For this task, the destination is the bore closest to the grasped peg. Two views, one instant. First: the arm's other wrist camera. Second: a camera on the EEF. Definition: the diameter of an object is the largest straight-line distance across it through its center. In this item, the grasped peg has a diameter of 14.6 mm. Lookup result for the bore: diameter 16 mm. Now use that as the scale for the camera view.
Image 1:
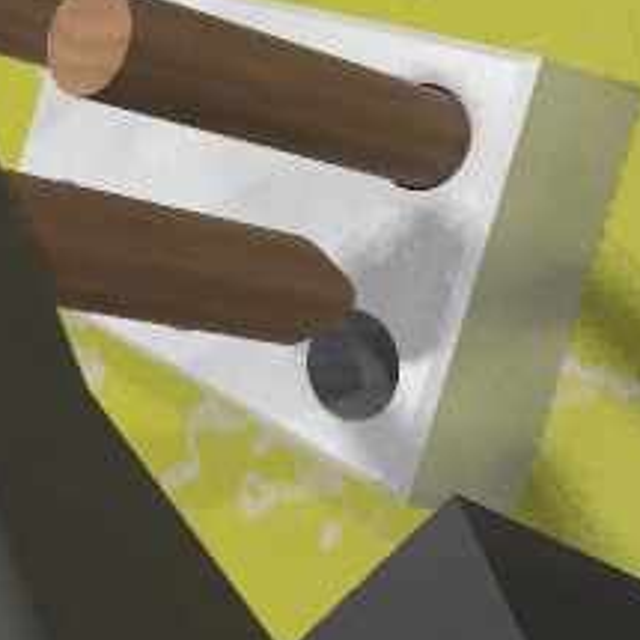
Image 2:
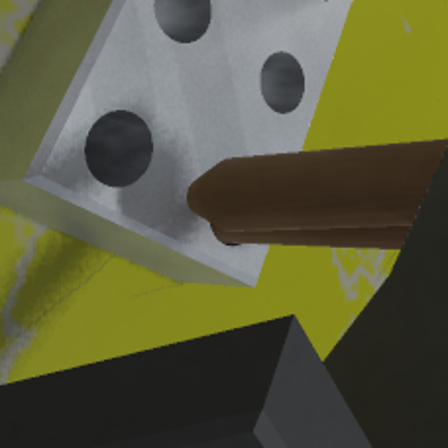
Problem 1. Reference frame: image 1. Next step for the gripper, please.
Swing the grasped peg's back end 3° toward the camera, pivoting on its leading end. Move the grasped peg 8.7 mm down in the image and 8.5 mm away from the camera. Then guide it straight in.
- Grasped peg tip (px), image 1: (333,297)
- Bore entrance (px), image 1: (351,364)
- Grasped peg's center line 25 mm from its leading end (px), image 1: (199,271)
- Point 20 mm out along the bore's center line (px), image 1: (260,351)
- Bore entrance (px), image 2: (120,148)
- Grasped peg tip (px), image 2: (201,196)
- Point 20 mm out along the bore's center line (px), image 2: (186,146)
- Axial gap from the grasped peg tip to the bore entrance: 16.5 mm
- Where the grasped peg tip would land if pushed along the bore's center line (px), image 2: (147,196)
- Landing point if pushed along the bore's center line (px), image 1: (407,311)
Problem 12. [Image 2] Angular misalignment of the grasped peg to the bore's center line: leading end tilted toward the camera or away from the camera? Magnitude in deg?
1° toward
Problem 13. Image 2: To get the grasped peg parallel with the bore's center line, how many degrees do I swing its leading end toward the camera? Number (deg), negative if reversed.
-1
